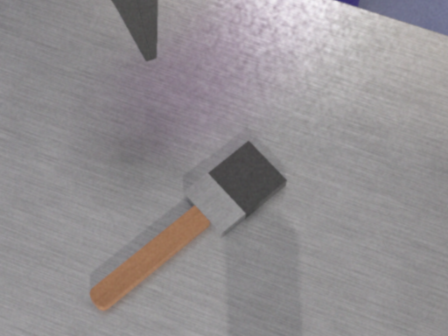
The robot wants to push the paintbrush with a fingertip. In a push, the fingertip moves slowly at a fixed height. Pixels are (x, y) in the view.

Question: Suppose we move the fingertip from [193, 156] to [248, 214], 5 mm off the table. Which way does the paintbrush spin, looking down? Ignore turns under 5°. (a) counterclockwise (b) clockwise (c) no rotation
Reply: b
